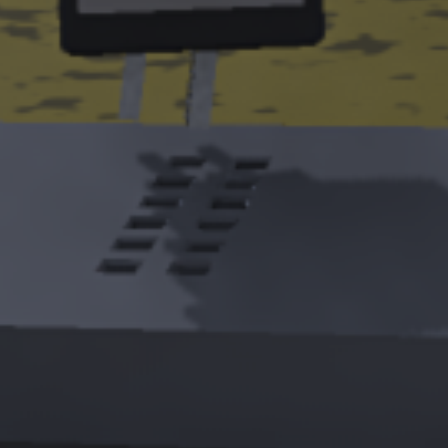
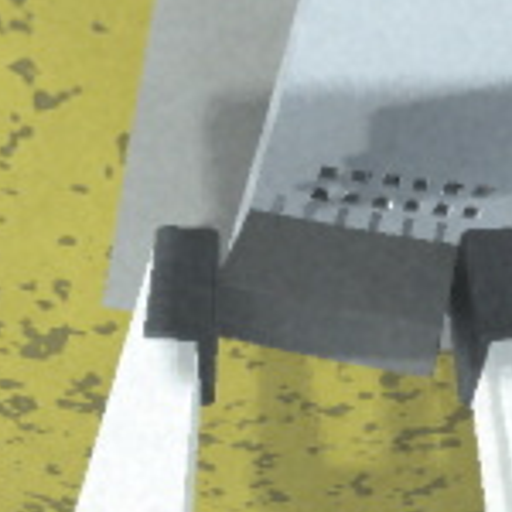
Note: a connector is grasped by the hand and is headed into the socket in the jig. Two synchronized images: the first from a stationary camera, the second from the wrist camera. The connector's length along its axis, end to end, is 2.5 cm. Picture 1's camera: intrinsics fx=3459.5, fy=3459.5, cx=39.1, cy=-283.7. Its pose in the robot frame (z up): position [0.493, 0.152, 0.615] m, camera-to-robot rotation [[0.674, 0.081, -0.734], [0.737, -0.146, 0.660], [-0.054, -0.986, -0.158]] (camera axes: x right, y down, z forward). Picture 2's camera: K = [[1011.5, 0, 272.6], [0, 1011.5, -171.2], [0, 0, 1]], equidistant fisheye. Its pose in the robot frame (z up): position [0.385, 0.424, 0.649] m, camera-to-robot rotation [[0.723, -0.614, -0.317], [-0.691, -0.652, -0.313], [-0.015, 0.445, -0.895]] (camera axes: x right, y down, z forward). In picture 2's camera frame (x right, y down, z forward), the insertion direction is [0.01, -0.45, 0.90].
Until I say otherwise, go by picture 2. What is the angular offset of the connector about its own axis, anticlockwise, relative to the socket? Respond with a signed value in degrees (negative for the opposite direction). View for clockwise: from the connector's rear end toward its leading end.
10.9

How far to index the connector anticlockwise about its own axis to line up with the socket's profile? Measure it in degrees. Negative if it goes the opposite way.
-10.9
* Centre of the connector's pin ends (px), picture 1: (162, 118)
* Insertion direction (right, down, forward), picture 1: [0.05, 0.99, 0.16]
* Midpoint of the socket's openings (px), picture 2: (402, 194)
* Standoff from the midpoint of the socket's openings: 5.2 mm
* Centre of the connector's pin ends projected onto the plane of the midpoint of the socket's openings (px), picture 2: (357, 201)
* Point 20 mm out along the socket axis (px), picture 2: (413, 292)
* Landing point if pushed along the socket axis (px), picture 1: (166, 185)

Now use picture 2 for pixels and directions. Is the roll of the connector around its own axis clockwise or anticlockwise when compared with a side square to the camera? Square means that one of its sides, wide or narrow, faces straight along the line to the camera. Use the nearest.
Anticlockwise
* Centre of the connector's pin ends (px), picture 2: (359, 225)

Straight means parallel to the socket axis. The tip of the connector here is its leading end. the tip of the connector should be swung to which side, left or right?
left

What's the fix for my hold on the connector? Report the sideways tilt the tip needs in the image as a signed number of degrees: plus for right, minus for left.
-12.8°
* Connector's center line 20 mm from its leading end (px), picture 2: (332, 310)

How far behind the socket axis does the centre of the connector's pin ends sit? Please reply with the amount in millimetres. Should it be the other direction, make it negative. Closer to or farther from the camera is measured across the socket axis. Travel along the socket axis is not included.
0.6
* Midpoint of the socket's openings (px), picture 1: (188, 212)

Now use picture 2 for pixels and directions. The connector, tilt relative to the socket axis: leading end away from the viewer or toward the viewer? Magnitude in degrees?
Away, 11.4 degrees

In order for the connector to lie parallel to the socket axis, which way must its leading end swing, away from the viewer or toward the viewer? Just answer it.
Toward

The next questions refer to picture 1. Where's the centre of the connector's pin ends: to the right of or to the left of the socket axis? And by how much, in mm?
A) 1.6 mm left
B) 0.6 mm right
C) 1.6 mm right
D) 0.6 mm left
A
